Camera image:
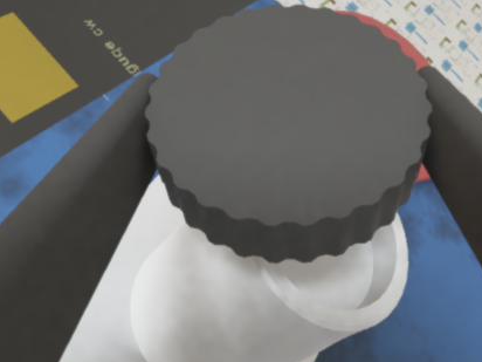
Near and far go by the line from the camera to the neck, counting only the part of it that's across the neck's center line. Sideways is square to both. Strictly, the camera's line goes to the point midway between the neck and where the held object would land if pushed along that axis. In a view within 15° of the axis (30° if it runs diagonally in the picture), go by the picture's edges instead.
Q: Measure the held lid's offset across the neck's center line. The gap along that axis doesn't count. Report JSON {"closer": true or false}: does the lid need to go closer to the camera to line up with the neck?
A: {"closer": false}
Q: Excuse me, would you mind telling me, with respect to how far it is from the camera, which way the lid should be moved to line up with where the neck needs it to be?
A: Farther from the camera
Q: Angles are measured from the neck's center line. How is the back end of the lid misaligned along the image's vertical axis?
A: Tilted up
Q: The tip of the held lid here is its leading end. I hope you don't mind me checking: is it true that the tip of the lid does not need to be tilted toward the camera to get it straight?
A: No
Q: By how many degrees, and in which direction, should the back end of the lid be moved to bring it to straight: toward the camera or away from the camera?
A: 21°, away from the camera
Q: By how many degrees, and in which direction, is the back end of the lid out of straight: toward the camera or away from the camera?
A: 21°, toward the camera
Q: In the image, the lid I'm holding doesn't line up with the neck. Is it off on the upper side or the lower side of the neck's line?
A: upper
